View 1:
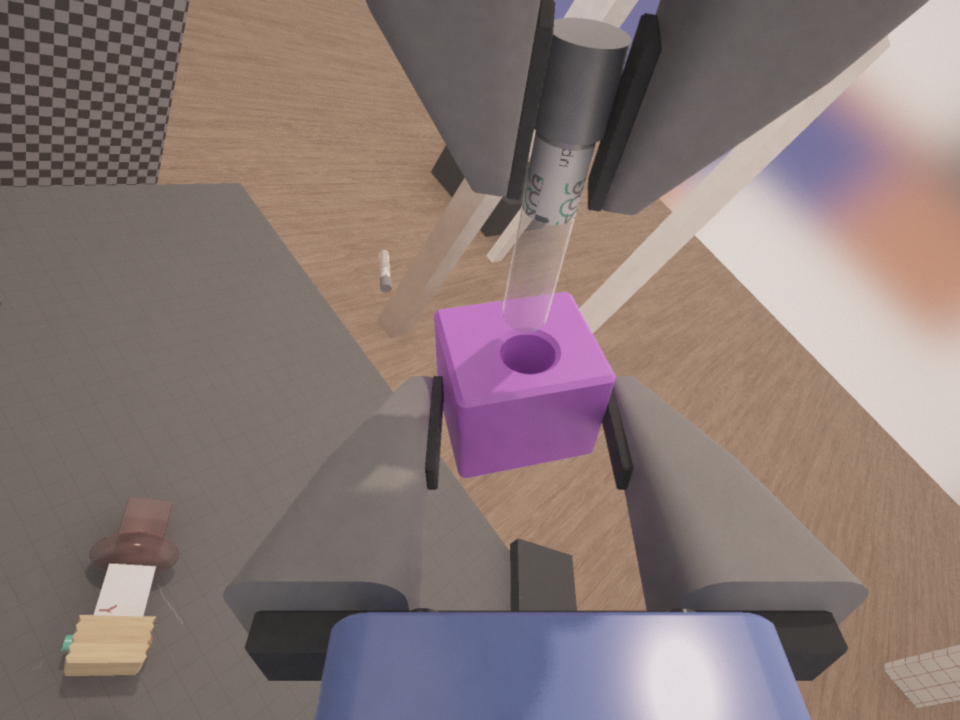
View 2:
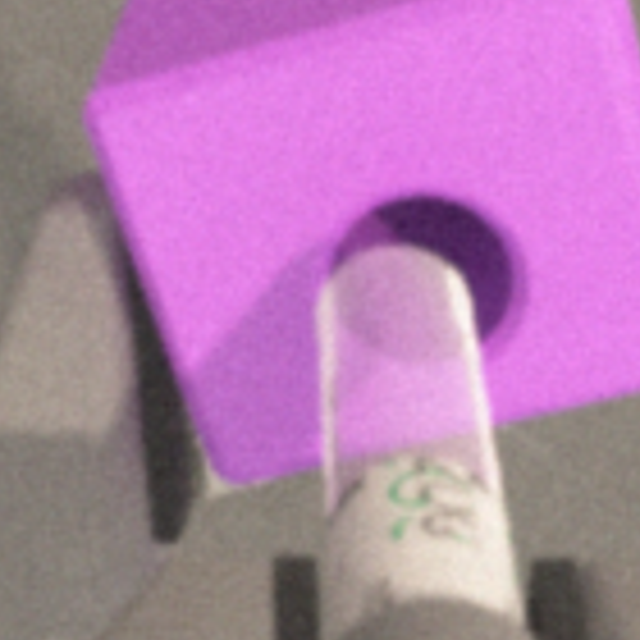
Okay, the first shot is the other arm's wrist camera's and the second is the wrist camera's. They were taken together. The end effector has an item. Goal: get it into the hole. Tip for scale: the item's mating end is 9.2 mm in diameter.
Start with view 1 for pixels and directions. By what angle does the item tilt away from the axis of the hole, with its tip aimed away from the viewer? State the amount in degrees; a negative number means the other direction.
1.4
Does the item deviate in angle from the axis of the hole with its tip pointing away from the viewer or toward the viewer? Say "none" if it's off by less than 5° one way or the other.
none
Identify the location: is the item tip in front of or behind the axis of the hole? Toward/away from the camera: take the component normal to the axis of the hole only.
Behind
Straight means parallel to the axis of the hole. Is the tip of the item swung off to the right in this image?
No.
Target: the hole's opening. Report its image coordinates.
[528, 350]
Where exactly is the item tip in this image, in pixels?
[523, 317]
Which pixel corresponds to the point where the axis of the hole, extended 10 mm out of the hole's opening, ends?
[532, 314]
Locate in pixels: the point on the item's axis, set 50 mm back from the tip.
[585, 51]
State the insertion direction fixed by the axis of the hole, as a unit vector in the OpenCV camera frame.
[-0.02, 0.68, 0.73]
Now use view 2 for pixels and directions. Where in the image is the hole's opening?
[420, 288]
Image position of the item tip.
[392, 307]
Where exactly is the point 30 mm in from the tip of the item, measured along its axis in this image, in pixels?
[422, 580]
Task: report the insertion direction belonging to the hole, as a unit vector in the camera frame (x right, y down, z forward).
[0.09, -0.51, 0.85]
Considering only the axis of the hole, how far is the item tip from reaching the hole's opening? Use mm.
7 mm
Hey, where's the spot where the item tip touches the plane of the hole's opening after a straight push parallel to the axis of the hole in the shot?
[397, 257]
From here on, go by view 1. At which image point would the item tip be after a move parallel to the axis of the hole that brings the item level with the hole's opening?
[521, 342]
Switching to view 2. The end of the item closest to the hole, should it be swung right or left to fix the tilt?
It should be swung right.
